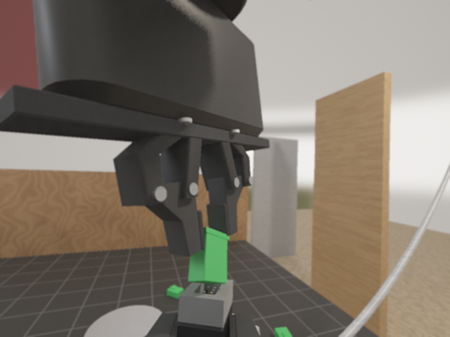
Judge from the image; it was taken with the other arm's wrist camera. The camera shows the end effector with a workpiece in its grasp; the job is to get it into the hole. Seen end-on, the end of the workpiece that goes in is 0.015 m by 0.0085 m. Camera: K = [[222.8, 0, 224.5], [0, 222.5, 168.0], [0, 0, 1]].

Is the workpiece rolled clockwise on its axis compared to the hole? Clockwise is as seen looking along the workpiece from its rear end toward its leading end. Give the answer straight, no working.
yes
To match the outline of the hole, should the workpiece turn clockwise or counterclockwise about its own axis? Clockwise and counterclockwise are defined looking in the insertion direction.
counterclockwise
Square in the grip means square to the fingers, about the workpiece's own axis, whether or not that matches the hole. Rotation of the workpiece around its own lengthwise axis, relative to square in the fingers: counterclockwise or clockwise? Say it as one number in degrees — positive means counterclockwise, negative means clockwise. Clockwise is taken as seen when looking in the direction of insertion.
3
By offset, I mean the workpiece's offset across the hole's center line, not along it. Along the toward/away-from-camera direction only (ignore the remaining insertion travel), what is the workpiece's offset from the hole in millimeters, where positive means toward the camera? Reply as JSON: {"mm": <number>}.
{"mm": 5.9}
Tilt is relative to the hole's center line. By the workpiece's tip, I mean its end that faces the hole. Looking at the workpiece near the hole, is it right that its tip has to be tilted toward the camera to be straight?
No
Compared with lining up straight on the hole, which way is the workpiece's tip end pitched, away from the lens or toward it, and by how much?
Toward the lens, 21°
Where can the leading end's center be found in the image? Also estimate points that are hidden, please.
(208, 282)
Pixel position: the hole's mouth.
(209, 286)
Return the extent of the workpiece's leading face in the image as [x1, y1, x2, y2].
[187, 281, 227, 284]
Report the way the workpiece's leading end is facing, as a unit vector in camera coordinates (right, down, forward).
[-0.01, 0.86, -0.51]
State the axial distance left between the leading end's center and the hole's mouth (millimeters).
3.5 mm
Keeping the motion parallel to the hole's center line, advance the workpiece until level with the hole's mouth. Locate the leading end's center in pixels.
(207, 292)
